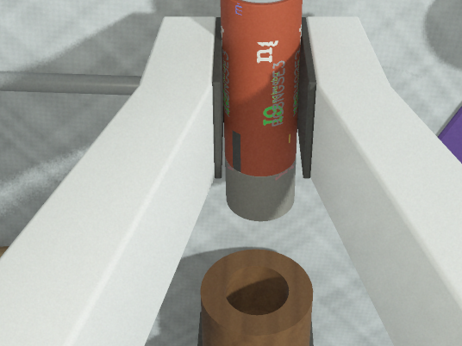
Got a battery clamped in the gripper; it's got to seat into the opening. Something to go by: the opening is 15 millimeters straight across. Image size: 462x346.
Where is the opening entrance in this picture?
(256, 289)

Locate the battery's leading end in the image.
(260, 198)

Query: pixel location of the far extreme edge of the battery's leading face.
(260, 175)

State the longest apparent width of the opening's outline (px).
64

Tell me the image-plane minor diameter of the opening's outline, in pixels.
49

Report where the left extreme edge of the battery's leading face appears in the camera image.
(226, 197)

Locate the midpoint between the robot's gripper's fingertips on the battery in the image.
(260, 62)

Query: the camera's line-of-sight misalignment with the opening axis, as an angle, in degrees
42

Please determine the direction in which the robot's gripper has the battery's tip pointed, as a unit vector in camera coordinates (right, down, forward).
[0.01, 0.82, 0.57]

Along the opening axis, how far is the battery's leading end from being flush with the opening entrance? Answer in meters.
0.0297 m

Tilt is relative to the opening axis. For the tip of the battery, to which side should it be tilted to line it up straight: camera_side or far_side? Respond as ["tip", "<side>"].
["tip", "camera_side"]

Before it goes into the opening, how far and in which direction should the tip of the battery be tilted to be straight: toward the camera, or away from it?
3° toward the camera

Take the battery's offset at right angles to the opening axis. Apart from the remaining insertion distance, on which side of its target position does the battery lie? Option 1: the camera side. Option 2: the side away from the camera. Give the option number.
1

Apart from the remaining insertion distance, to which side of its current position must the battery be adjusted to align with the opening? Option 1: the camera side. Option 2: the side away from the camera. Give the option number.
2
